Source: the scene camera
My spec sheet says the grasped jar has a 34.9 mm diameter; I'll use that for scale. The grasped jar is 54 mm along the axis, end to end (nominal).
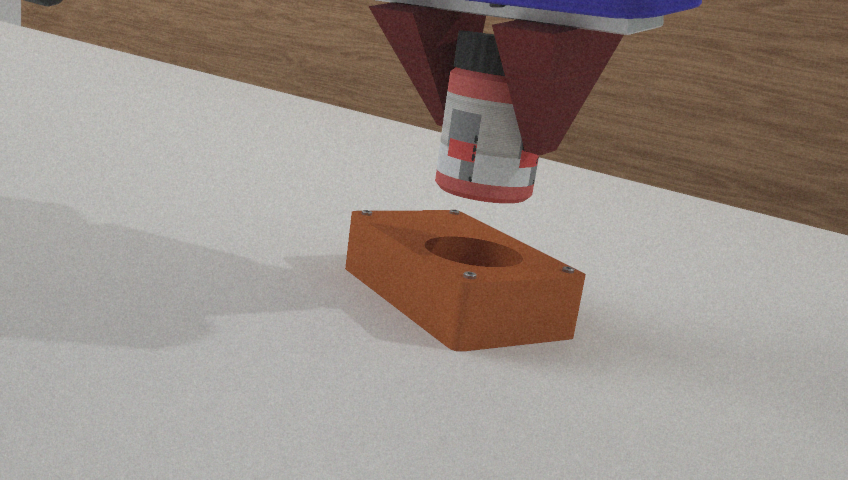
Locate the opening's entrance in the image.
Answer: [473, 251]

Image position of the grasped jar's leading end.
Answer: [482, 192]

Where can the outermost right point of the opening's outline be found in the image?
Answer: [522, 258]

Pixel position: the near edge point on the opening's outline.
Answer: [471, 265]

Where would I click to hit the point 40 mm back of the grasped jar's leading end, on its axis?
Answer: [500, 79]

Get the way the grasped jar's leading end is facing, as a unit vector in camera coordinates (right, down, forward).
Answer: [-0.13, 0.96, 0.27]

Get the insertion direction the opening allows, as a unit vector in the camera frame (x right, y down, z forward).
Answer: [-0.13, 0.96, 0.27]

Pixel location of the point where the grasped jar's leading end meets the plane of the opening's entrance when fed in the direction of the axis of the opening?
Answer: [473, 251]

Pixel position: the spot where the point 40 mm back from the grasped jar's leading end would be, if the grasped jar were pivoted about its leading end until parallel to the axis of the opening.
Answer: [500, 79]

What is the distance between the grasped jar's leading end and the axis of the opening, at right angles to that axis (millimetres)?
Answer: 0.0 mm
